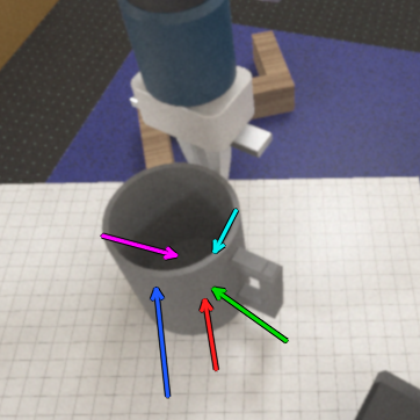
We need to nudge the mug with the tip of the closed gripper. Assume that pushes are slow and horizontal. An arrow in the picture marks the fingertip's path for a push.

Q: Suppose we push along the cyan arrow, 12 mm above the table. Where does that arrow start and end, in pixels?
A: From [236, 210] to [214, 251]

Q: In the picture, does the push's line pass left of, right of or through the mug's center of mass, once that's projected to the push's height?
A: Through it

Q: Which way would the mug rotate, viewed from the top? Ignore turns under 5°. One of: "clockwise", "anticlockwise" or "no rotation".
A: no rotation
